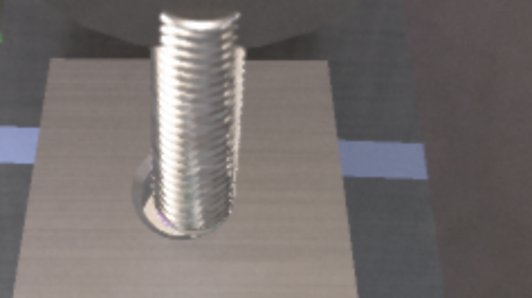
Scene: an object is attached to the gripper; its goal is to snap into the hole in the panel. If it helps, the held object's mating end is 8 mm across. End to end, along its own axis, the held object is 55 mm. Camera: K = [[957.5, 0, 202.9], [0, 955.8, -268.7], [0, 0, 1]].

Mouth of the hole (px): (182, 189)
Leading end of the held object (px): (193, 197)
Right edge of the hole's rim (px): (224, 189)
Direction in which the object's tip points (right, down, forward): [-0.02, 0.82, 0.57]
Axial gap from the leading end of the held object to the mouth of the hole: 1.9 mm
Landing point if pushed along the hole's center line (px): (193, 208)
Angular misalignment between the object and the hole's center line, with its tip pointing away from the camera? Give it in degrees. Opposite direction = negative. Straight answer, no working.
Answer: +1
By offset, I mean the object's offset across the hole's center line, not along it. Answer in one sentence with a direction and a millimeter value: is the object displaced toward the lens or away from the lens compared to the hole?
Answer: It is displaced 1.9 mm toward the lens.
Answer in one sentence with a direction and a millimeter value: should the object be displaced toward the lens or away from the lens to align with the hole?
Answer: It should be displaced 1.9 mm away from the lens.
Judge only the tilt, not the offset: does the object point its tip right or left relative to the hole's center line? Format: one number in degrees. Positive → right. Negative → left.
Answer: -1
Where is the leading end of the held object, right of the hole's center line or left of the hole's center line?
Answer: Right
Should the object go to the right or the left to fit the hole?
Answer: It should go to the left.
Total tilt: 1°
